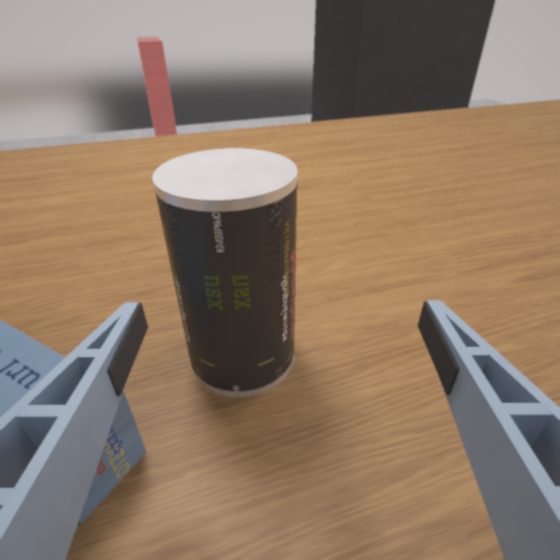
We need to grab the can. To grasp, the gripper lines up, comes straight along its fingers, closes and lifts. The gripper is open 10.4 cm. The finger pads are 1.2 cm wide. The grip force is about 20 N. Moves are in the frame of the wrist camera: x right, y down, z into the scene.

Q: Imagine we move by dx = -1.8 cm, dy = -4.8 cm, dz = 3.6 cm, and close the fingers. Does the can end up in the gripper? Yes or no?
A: Yes

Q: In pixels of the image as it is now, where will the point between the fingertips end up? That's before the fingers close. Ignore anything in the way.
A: (244, 206)

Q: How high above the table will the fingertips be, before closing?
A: 10.7 cm

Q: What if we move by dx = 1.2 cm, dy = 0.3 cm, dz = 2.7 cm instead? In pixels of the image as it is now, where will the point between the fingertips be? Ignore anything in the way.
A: (309, 314)

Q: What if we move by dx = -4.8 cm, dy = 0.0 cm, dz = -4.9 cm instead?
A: (94, 331)

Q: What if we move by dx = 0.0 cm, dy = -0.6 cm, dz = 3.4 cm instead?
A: (282, 294)

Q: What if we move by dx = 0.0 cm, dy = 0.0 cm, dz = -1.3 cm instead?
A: (282, 317)
